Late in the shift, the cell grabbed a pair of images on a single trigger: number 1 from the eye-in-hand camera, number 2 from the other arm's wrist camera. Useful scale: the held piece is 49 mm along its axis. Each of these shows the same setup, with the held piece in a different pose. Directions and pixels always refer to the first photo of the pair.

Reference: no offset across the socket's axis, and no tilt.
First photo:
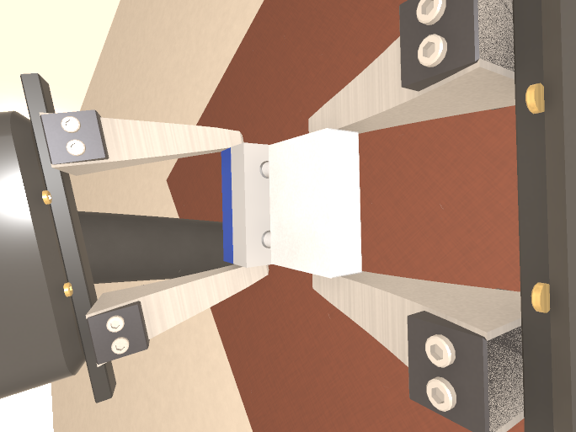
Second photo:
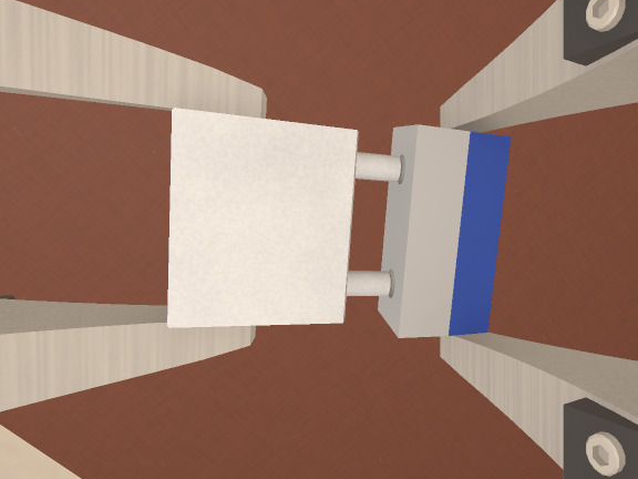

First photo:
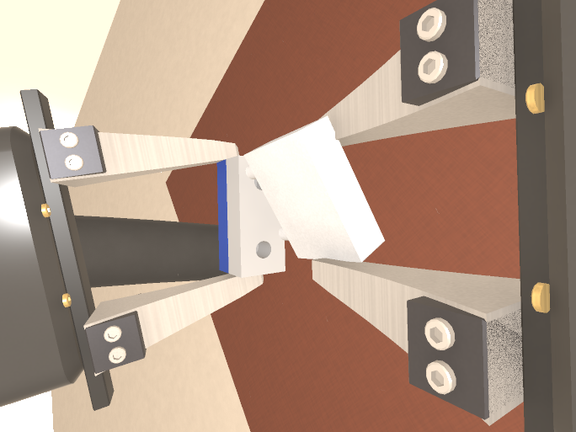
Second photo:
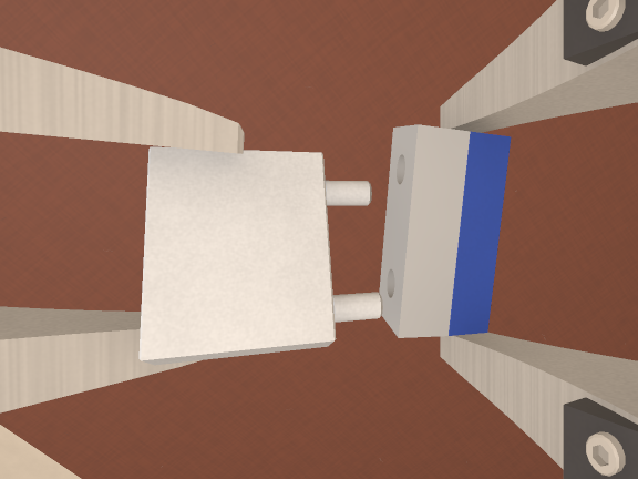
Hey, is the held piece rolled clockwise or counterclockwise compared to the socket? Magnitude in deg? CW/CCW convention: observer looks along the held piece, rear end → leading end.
28 degrees counterclockwise
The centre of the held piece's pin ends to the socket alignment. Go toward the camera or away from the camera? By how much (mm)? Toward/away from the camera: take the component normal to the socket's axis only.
0.1 mm toward
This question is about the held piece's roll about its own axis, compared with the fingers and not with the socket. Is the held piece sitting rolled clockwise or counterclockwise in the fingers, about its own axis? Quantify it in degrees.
28 degrees counterclockwise
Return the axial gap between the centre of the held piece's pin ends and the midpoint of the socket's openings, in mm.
4.9

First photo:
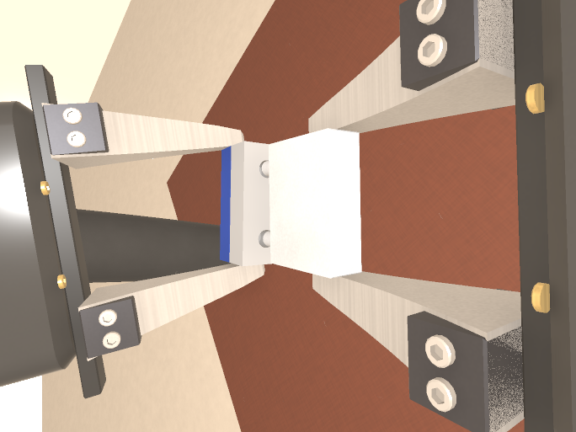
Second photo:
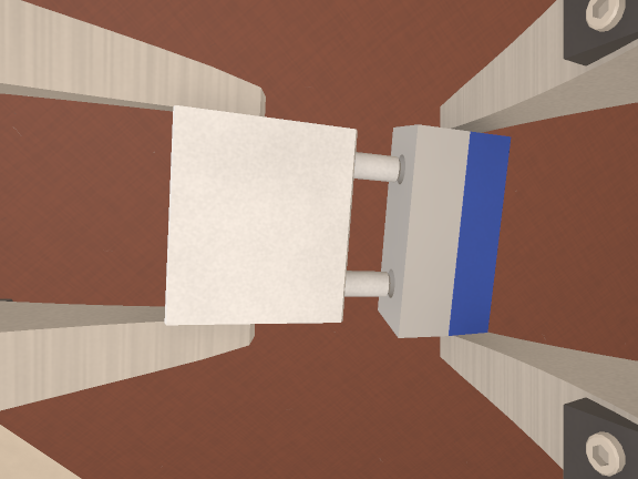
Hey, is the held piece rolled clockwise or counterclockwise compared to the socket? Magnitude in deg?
2 degrees counterclockwise
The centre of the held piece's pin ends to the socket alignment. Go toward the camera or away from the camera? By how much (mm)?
0.5 mm toward
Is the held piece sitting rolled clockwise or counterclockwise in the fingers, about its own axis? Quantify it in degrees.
0 degrees
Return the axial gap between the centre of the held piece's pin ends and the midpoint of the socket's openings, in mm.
0.6

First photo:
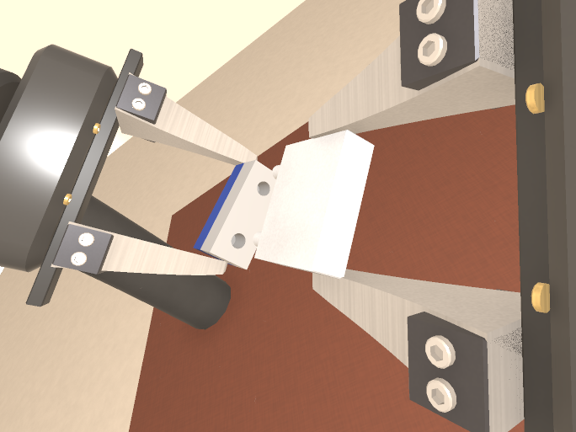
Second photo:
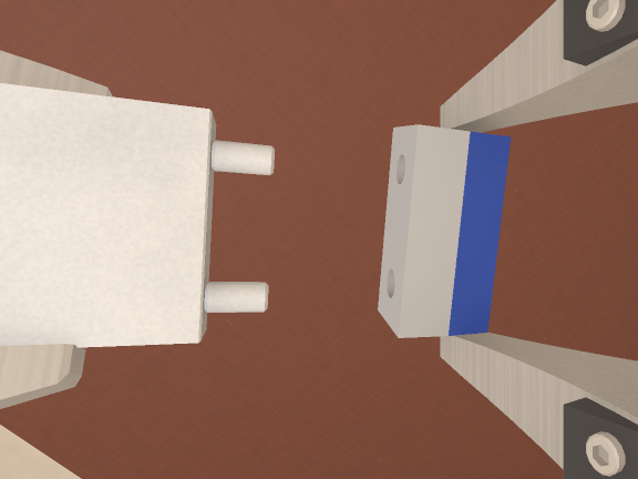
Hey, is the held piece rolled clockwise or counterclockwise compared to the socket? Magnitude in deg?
10 degrees counterclockwise
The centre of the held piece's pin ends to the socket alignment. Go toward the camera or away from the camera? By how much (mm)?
6.7 mm away
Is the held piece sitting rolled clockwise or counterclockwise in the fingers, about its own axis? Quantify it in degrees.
19 degrees clockwise
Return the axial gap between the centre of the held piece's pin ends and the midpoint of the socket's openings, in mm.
29.9

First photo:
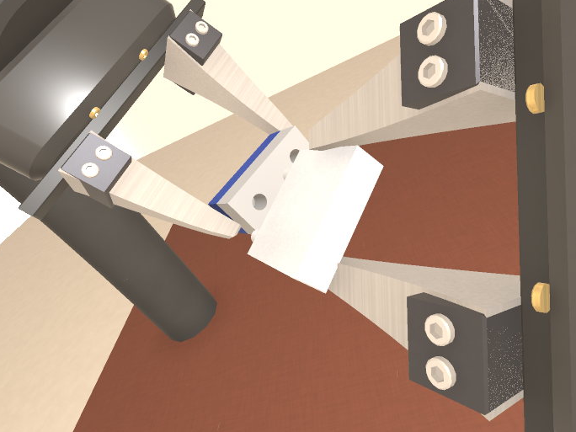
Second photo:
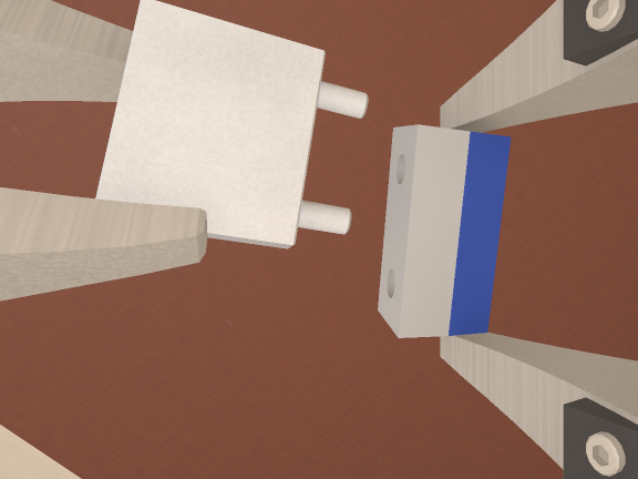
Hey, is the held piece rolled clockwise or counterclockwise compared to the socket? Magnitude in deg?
15 degrees counterclockwise
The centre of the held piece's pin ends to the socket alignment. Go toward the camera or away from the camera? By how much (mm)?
9.9 mm away
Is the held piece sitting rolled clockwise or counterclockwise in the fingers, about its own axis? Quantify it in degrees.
29 degrees clockwise
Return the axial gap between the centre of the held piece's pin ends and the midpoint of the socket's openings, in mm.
10.5

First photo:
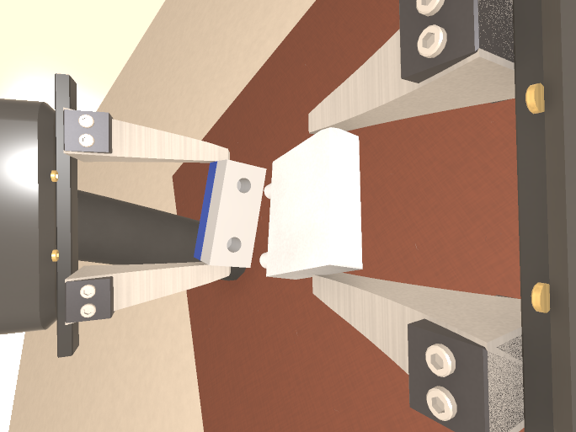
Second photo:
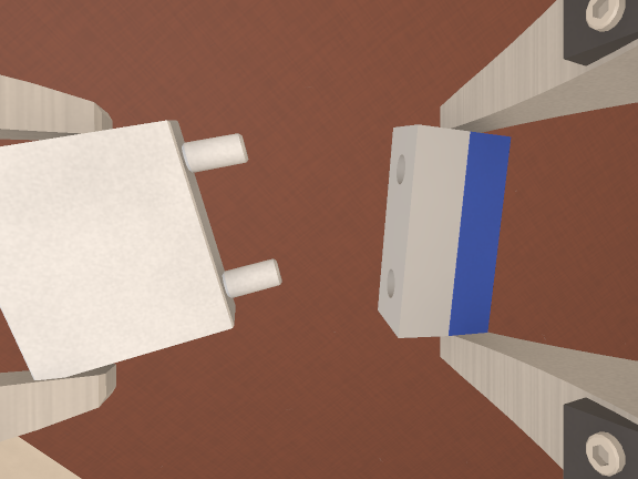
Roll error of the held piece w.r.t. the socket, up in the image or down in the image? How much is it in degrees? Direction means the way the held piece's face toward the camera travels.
3 degrees up
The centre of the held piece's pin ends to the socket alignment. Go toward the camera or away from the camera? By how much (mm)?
0.5 mm away
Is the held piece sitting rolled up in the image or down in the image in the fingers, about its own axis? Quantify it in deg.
13 degrees up
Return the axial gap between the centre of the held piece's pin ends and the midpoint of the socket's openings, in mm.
31.5
